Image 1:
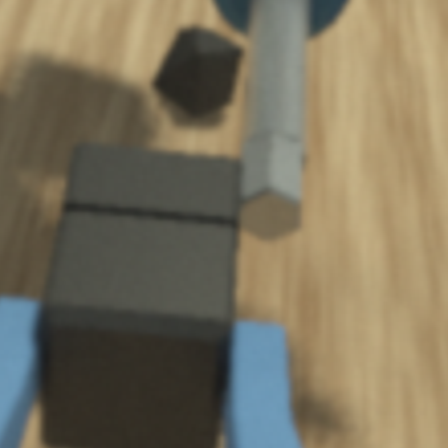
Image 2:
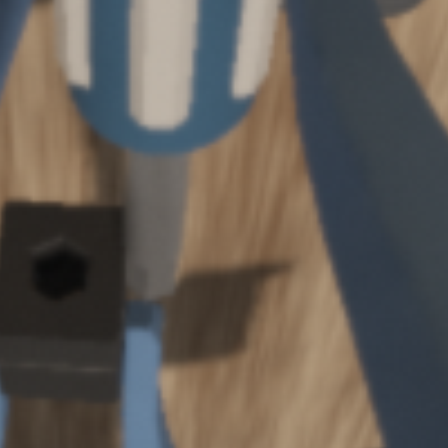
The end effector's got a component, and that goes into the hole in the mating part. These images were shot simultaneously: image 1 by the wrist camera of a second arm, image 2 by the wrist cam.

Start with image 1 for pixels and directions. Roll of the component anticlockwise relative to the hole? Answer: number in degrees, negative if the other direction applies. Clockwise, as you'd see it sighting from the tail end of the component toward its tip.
-7
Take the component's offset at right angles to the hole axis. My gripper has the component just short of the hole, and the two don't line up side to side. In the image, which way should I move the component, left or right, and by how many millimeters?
Left, 11.3 mm
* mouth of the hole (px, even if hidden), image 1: [152, 223]
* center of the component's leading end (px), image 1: [270, 217]
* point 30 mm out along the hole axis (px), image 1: [173, 60]
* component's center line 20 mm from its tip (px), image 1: [275, 107]
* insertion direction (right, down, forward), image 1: [-0.07, 0.68, -0.73]
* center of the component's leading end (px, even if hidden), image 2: [152, 275]
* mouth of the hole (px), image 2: [59, 268]
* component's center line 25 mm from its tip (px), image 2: [157, 182]
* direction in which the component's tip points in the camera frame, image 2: [-0.06, 0.59, 0.81]
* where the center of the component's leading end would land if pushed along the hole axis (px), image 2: [151, 281]
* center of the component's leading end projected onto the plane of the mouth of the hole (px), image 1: [270, 228]
